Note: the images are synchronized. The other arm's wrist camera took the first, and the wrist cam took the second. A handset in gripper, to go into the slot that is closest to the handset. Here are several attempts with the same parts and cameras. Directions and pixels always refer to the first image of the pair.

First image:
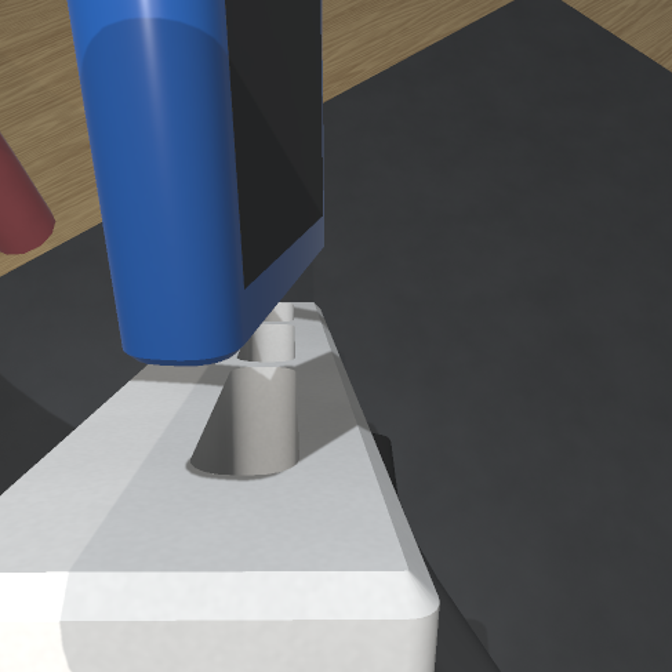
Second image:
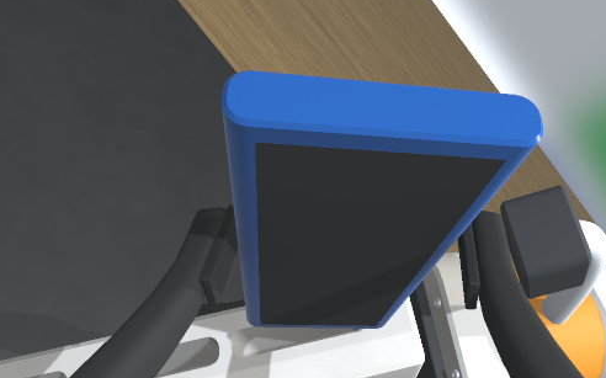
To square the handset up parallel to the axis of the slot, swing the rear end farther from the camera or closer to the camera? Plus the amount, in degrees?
farther, 9°
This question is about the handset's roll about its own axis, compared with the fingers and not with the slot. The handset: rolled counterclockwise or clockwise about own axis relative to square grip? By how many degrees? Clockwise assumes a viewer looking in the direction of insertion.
counterclockwise, 3°
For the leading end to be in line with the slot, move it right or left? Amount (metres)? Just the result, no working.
right, 0.0004 m
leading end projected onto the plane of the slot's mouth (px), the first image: (253, 425)
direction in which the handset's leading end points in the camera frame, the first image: [0.02, 0.90, 0.43]

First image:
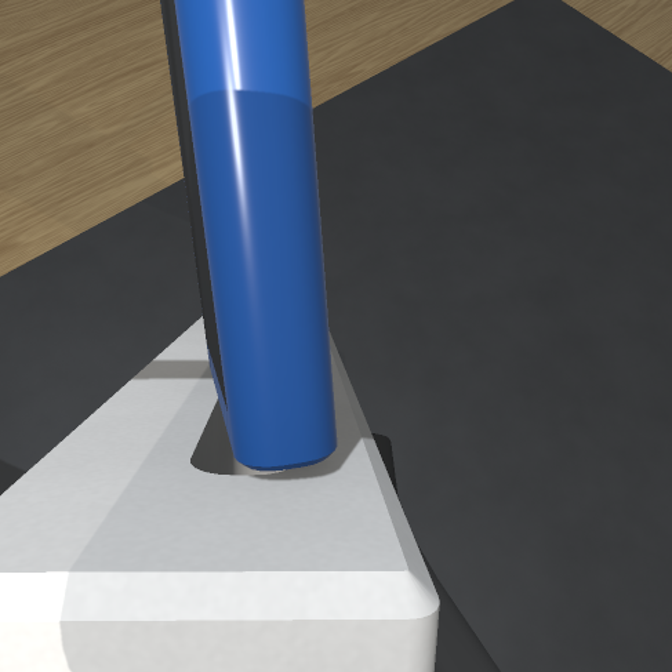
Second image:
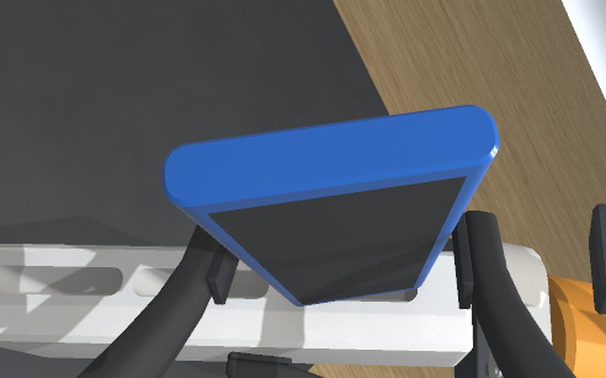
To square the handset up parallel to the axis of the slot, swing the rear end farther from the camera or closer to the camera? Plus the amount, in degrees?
farther, 1°
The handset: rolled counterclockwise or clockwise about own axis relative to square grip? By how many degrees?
counterclockwise, 10°
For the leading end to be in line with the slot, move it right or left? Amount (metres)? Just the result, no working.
left, 0.0003 m
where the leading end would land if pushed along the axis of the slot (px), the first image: (258, 410)
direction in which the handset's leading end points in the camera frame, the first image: [0.08, 0.95, 0.30]

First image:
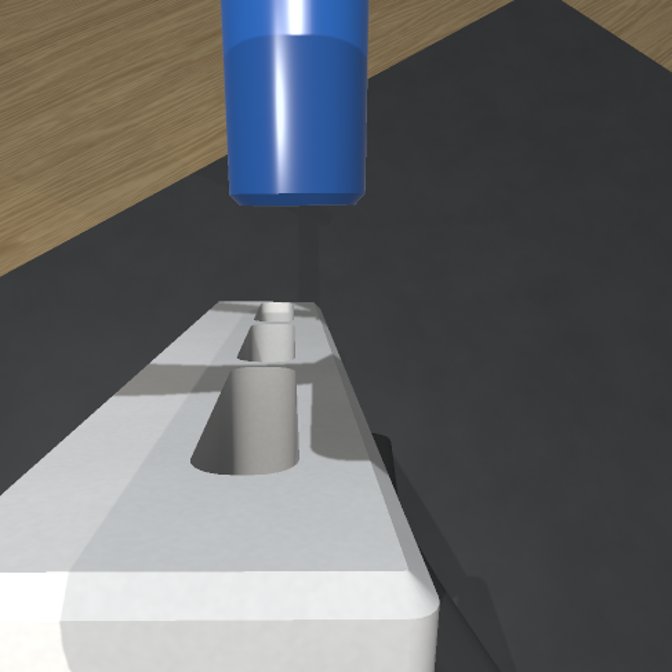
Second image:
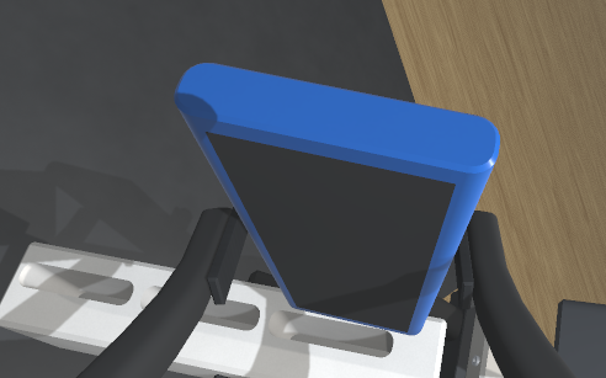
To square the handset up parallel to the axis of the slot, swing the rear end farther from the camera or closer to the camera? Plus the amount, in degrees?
farther, 3°
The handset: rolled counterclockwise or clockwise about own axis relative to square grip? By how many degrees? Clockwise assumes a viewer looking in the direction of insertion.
clockwise, 11°
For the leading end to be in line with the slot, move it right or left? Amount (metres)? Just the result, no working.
left, 0.0054 m
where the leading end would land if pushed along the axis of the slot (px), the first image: (299, 428)
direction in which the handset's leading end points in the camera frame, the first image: [0.01, 0.95, 0.32]

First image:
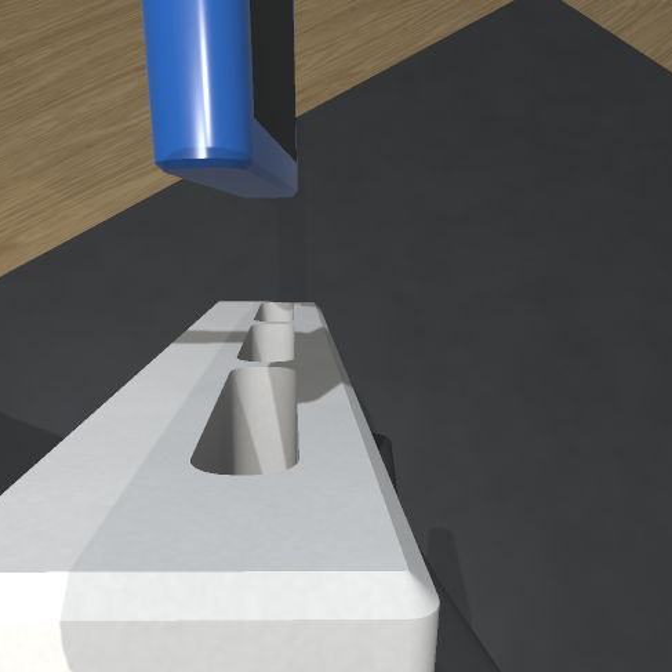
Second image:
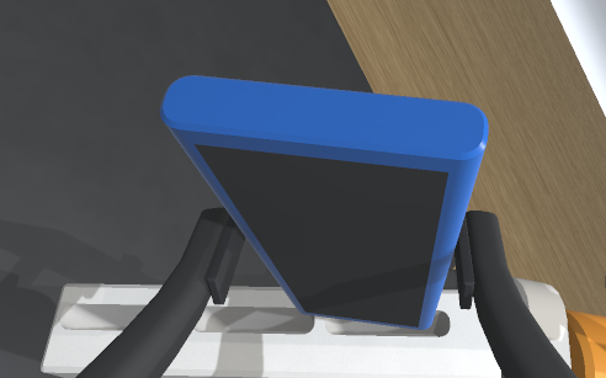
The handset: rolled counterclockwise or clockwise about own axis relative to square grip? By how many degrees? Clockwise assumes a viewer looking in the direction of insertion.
clockwise, 7°
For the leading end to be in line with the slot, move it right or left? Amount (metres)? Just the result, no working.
right, 0.0012 m
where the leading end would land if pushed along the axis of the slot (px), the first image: (247, 390)
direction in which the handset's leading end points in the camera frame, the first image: [0.02, 0.96, 0.28]
